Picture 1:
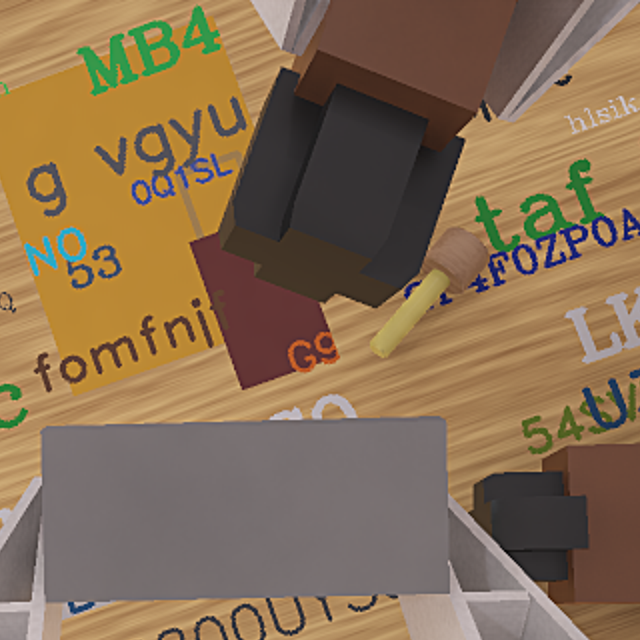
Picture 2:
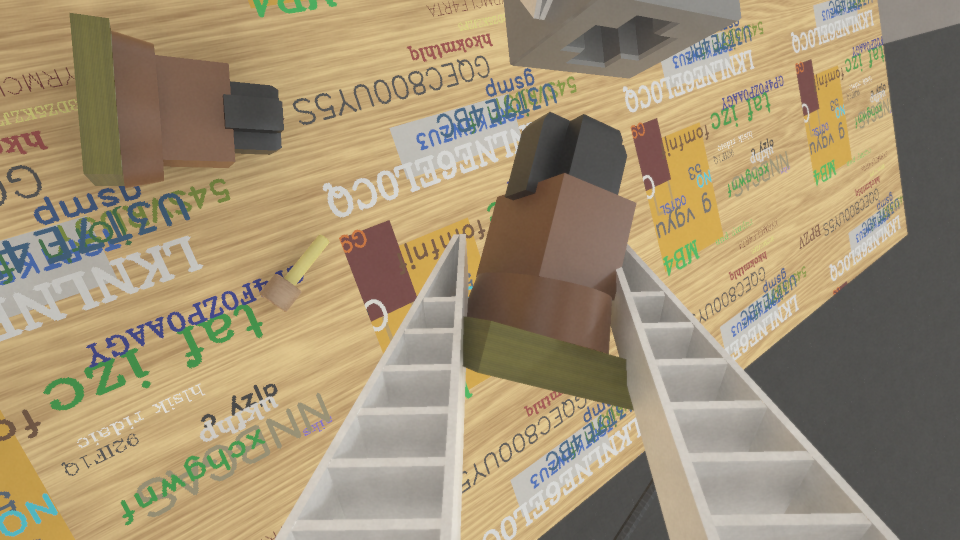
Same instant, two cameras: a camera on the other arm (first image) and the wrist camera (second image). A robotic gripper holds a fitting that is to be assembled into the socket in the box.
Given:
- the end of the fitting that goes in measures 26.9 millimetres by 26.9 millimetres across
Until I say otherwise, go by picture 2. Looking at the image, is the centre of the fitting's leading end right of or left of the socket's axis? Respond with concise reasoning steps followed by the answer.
Tip at (576, 134), socket at (619, 44)
Gap along the axis ≈ 23.4 mm
Pushed straight in, it lands at (567, 51)
Its miss has a component of 52.0 px left
Scale that way ≈ 3.74 px/mm
Offset = 52.0 / 3.74 = 13.9 mm
So: Left

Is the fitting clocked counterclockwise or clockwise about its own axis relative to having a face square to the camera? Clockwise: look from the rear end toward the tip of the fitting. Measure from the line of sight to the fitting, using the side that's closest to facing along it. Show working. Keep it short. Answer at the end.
Across its tip, its midline runs from (539, 117) to (611, 150)
Square to the camera, that would run from (533, 125) to (619, 143)
So it's rolled about 28° clockwise
So: Clockwise

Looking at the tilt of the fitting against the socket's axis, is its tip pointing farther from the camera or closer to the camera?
Farther

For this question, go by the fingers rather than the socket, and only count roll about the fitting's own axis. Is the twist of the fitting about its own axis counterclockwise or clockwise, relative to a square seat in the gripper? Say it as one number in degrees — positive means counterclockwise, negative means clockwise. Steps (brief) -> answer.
Across its tip, its midline runs from (539, 117) to (611, 150)
Square in the fingers, that would run from (534, 124) to (619, 144)
So it's rolled about 25° clockwise
So: -25

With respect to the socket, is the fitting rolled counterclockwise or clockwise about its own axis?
Counterclockwise

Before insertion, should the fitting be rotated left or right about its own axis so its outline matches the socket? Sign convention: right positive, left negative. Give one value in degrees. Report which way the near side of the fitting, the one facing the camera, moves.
5

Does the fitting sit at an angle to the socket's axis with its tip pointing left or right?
Right

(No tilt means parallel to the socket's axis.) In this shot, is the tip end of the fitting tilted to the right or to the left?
It's tilted to the right.

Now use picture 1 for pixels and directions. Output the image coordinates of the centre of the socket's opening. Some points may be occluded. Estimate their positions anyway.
(230, 434)

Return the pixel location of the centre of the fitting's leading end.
(308, 268)

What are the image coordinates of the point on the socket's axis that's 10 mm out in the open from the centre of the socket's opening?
(228, 359)

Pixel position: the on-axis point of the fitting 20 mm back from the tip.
(355, 136)

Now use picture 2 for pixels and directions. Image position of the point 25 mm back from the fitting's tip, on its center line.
(555, 219)

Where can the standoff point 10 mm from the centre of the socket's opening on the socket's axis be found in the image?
(622, 80)

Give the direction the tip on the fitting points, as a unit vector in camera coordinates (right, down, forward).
[0.26, -0.96, 0.13]

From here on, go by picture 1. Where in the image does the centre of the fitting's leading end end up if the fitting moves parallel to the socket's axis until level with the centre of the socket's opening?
(312, 437)
